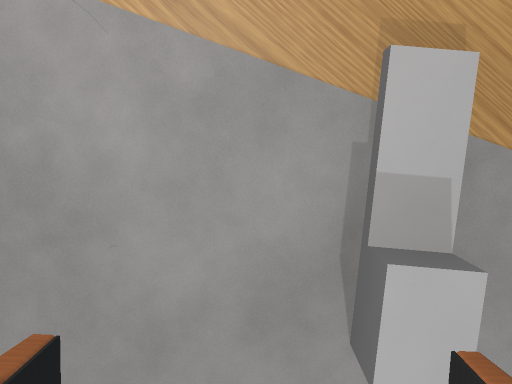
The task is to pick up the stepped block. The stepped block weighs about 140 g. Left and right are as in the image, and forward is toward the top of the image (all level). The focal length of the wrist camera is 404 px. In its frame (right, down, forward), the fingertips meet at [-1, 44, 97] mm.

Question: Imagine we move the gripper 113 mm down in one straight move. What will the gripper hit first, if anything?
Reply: The stepped block

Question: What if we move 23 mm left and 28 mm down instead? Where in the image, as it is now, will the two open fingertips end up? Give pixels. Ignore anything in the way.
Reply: [31, 317] and [330, 329]

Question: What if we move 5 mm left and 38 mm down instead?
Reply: [102, 305] and [380, 316]

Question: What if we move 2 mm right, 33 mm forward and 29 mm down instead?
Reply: [107, 213] and [414, 224]
